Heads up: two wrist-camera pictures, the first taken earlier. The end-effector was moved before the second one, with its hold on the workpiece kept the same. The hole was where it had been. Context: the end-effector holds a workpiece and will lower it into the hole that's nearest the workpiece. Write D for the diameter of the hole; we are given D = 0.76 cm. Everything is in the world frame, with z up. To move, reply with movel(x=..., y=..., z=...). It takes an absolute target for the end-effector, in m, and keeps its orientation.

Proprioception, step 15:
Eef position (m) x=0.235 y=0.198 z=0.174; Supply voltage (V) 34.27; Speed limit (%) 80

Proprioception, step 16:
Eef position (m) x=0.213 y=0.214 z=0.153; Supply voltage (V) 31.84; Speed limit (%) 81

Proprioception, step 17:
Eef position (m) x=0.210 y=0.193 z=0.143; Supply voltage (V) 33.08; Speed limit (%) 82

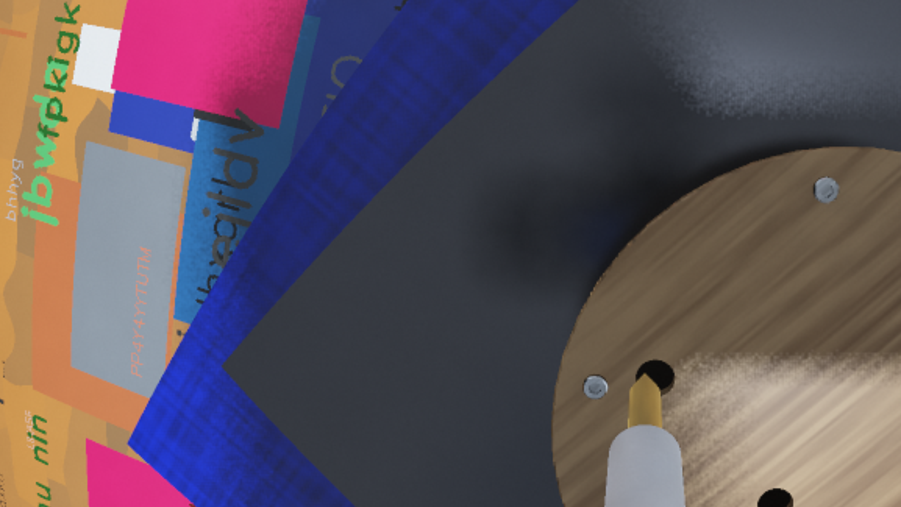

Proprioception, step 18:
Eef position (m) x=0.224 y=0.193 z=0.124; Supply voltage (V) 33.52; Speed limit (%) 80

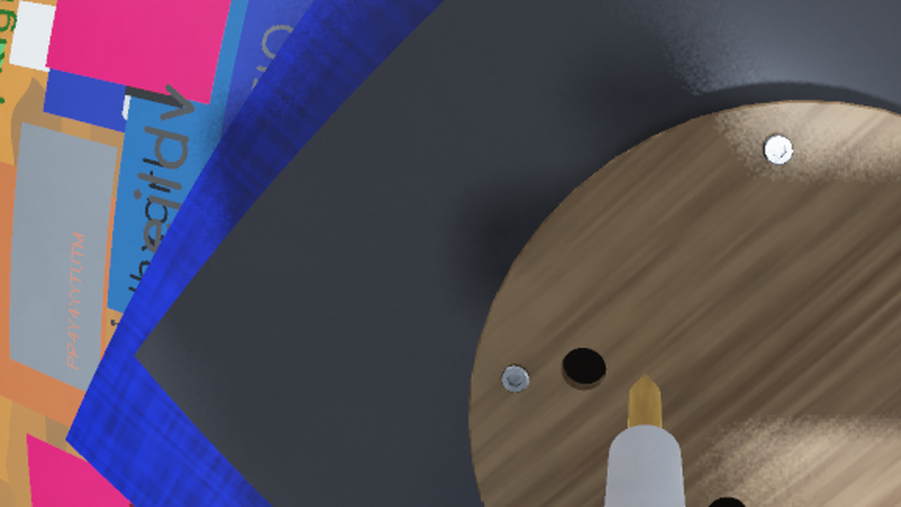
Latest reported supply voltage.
33.52 V
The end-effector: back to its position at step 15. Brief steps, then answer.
Now at x=0.224 y=0.193 z=0.124
Move by x=0.011 y=0.005 z=0.050
x: 0.224 + 0.011 = 0.235
y: 0.193 + 0.005 = 0.198
z: 0.124 + 0.050 = 0.174
Answer: movel(x=0.235, y=0.198, z=0.174)
